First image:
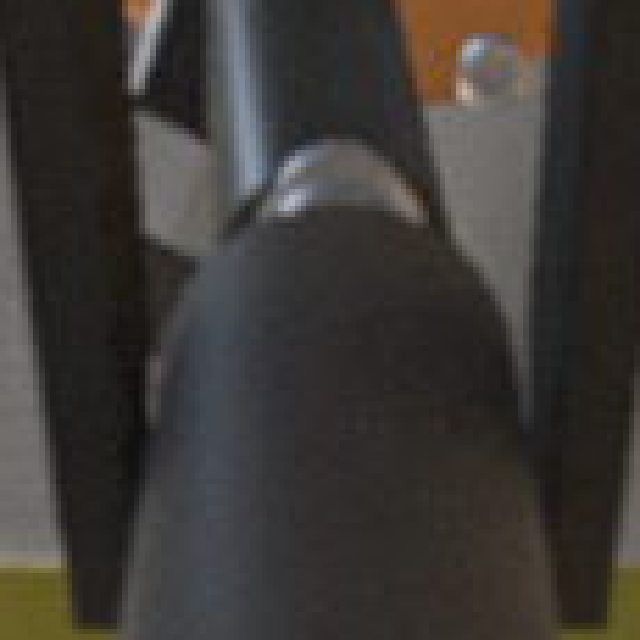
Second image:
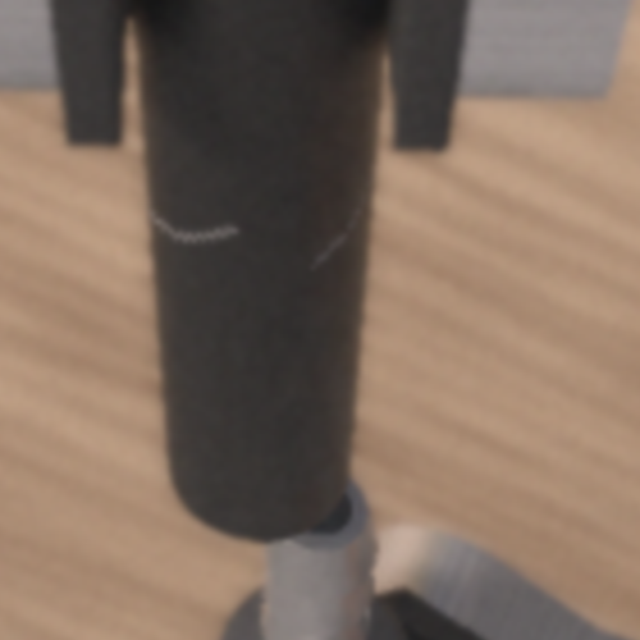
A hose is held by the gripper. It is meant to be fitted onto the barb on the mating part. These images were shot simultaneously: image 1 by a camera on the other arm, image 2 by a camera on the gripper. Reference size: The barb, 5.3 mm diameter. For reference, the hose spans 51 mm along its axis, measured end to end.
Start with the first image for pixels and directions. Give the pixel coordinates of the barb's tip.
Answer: (339, 209)
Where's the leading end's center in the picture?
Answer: (338, 284)
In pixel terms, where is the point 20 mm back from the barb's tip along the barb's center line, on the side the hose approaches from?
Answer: (339, 55)
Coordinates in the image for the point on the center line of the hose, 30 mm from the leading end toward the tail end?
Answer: (307, 50)
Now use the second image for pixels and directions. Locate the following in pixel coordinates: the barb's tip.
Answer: (323, 508)
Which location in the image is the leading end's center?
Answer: (259, 460)
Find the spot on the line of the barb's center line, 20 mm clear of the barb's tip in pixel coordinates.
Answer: (338, 267)
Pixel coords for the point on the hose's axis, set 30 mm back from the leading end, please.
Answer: (260, 68)
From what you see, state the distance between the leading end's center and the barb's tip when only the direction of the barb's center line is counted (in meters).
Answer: 0.0023 m
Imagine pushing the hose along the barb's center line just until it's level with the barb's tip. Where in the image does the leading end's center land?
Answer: (259, 484)
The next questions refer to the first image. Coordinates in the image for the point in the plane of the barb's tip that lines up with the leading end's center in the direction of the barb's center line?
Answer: (338, 305)
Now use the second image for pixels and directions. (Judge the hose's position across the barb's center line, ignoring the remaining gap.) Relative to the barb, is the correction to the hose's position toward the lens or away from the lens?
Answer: Toward the lens
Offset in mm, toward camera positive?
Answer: -1.1 mm
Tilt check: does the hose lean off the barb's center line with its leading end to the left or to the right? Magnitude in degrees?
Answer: right, 0.1°
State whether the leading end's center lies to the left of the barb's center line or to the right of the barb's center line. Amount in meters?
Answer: left, 0.0029 m
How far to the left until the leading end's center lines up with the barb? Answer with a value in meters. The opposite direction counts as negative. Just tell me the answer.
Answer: -0.0029
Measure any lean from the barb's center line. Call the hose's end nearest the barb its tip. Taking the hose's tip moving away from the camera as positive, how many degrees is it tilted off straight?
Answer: 2.6°
